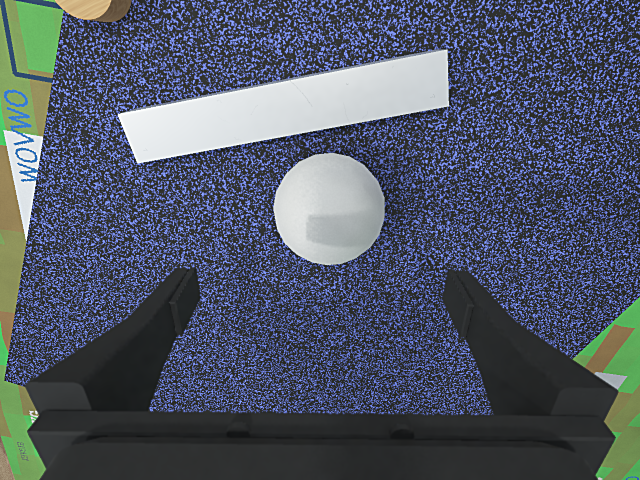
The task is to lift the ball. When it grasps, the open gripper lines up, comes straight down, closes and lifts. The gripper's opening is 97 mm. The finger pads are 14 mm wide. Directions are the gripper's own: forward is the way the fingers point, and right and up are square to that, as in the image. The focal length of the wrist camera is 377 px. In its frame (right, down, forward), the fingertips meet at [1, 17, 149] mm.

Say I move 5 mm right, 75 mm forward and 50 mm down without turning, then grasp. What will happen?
The fingers miss it, and close on air.

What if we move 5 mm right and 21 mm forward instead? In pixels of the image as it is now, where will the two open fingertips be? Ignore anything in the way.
[224, 256] and [443, 258]
